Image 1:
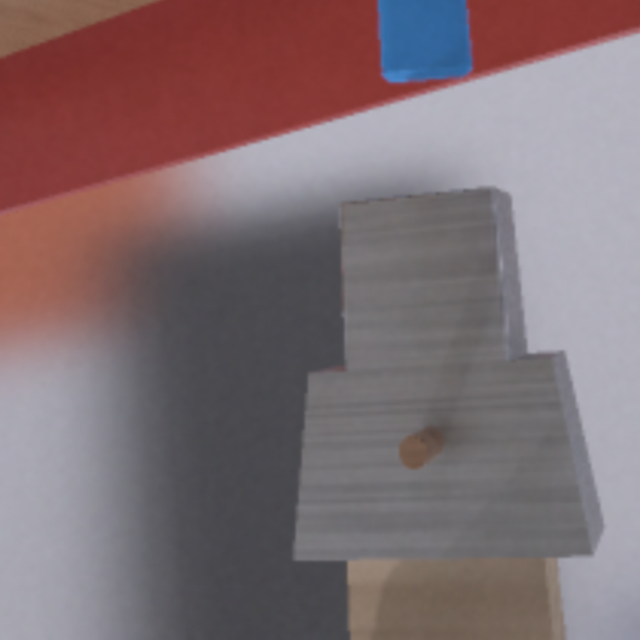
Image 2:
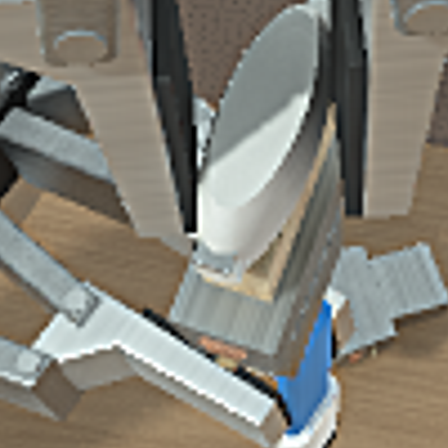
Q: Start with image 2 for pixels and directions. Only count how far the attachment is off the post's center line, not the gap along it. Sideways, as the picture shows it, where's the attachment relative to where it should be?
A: Too far left
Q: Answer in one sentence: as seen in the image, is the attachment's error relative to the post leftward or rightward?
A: Its error is leftward.
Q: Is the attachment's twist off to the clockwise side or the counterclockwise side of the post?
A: counterclockwise
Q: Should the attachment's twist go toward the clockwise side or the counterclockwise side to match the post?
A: clockwise
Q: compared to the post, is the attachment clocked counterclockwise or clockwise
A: counterclockwise
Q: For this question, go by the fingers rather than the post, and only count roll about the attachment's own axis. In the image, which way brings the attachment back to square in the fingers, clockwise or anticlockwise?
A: anticlockwise
